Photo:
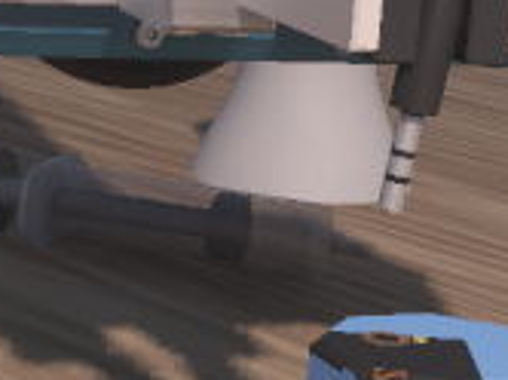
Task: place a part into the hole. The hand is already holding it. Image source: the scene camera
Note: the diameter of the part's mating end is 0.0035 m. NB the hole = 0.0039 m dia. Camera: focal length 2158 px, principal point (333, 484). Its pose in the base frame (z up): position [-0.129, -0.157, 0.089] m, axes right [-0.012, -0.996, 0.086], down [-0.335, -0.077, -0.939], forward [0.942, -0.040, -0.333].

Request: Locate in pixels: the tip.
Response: (389, 211)
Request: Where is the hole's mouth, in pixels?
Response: (385, 338)
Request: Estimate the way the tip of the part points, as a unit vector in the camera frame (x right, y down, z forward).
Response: [-0.22, 0.94, 0.26]
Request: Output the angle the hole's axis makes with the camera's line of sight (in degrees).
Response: 75
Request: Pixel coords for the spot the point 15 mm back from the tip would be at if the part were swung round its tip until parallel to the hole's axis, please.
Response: (399, 101)
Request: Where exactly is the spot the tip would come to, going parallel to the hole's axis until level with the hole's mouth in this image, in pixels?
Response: (376, 338)
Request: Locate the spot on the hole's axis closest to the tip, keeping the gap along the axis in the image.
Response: (398, 211)
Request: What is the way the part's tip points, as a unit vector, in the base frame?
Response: [-0.06, 0.14, -0.99]
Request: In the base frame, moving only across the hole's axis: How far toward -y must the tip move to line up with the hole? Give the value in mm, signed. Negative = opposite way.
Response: 1.3
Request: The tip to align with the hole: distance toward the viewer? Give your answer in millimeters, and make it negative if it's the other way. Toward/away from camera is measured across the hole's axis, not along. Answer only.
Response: -0.6
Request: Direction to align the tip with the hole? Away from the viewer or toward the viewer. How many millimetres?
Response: 0.6 mm away
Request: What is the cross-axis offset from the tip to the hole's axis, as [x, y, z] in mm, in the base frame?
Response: [0.5, -1.3, 0.0]
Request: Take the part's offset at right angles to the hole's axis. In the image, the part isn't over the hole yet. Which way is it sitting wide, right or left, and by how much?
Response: Left, 1.2 mm
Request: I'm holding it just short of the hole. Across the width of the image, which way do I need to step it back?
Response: To the right.
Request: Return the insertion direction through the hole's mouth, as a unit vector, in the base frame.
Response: [0.00, 0.00, -1.00]
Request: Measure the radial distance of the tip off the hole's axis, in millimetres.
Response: 1.3
